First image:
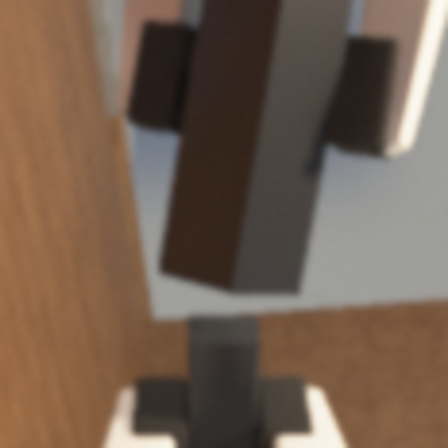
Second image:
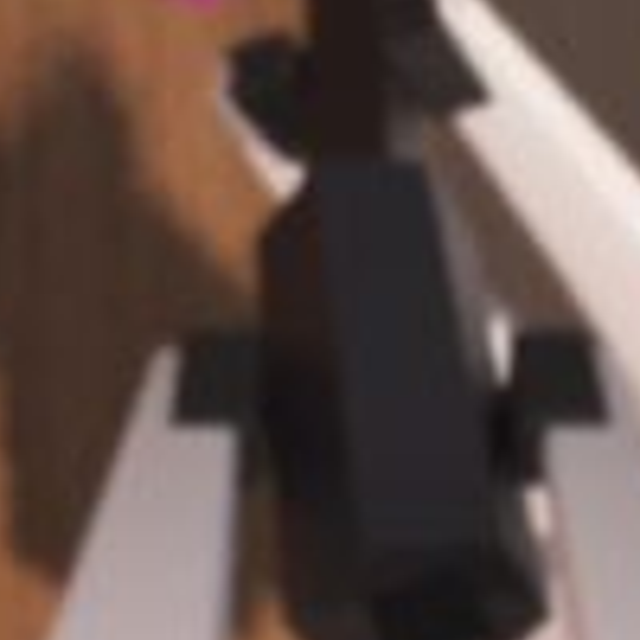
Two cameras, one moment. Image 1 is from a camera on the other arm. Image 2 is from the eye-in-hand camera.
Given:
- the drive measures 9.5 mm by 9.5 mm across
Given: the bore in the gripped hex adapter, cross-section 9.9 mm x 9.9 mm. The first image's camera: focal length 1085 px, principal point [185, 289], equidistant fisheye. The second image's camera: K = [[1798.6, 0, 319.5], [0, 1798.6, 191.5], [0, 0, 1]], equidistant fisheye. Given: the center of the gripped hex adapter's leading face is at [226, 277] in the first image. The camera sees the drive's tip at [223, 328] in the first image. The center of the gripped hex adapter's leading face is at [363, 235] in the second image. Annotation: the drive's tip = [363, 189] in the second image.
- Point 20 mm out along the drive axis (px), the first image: [225, 183]
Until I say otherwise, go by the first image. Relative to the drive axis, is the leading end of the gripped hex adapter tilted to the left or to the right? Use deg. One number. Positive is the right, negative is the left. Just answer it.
-9
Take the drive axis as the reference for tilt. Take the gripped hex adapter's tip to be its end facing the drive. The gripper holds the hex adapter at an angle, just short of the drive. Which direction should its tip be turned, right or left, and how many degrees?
Right, 9 degrees
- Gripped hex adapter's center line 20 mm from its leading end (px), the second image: [384, 382]
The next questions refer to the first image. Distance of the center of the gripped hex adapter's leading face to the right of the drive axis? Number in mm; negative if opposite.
0.4
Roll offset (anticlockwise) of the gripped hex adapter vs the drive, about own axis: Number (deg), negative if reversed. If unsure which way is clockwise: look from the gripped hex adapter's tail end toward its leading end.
0
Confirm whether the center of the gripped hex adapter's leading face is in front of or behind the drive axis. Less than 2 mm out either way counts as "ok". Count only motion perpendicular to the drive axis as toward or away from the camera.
ok
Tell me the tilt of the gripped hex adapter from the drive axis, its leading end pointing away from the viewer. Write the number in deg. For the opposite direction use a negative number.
-9
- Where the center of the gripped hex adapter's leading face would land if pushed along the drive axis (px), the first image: [226, 324]
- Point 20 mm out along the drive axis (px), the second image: [366, 357]
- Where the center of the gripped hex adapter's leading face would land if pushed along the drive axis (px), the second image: [362, 180]
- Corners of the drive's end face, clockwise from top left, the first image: [187, 314], [256, 314], [261, 342], [187, 343]
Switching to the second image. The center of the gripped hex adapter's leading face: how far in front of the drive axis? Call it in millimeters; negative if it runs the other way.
1.3
